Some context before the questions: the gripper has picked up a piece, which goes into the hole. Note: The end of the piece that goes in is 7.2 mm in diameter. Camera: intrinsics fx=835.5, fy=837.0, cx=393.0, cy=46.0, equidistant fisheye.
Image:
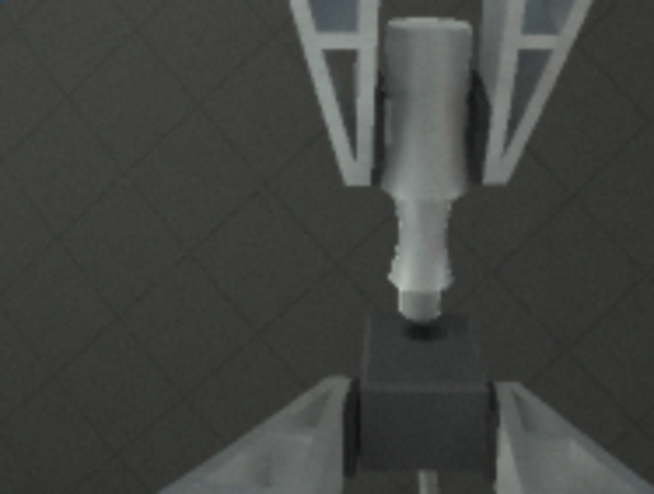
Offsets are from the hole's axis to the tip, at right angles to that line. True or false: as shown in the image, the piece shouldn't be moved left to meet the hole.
True
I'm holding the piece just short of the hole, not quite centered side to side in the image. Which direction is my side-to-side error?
Leftward.
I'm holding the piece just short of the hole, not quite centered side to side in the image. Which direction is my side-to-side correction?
Rightward.
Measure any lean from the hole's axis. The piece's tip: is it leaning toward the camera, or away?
away
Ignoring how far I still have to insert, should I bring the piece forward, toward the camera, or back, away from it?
I should bring it forward.
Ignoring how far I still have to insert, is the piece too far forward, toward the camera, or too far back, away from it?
It's too far back.
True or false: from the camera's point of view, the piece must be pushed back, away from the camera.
False
